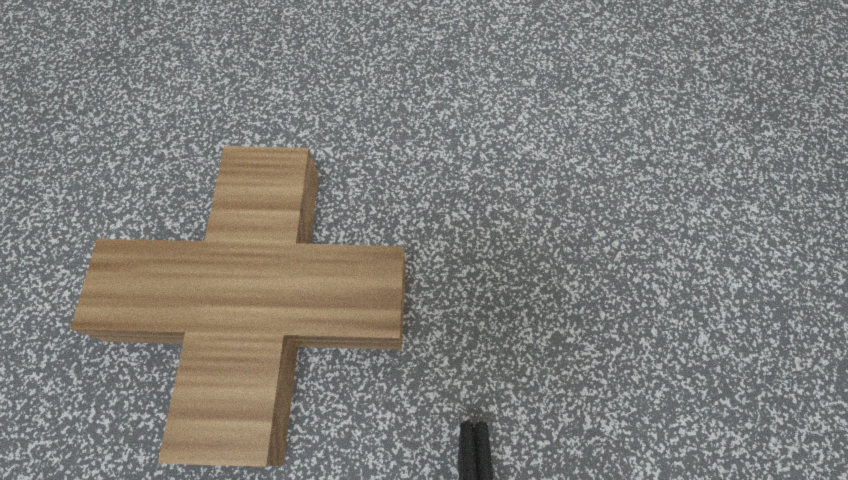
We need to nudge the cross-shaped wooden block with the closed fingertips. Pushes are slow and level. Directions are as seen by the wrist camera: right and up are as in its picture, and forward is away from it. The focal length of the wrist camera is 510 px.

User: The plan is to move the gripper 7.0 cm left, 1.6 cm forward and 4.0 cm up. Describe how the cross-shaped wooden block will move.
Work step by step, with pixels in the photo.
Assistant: The push goes from (472, 438) to (235, 286).
In the photo, it goes mostly left.
The center of mass is at (251, 295).
The push's line passes through the center of mass.
Pushing left, through the center of mass, slides it with almost no turn.
Answer: It slides along with almost no turn.

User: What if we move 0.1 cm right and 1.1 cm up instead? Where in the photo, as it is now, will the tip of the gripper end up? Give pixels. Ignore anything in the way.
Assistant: (474, 399)

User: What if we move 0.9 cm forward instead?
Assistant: (469, 426)

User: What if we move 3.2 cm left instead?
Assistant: (356, 438)
